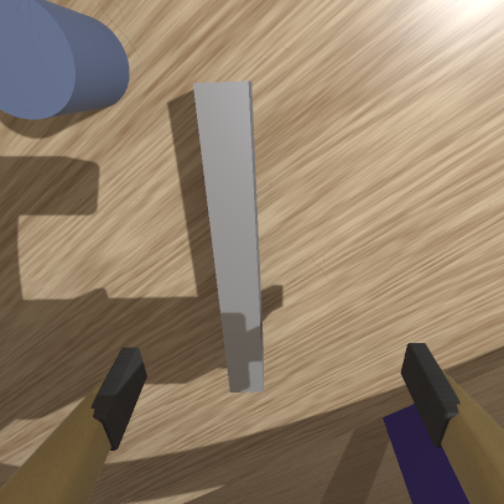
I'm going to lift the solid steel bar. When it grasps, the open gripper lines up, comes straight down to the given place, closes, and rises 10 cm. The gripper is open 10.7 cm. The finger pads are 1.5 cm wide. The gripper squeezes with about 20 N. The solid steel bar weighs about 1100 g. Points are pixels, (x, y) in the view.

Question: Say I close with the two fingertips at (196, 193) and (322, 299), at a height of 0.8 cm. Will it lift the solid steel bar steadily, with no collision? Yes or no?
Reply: No
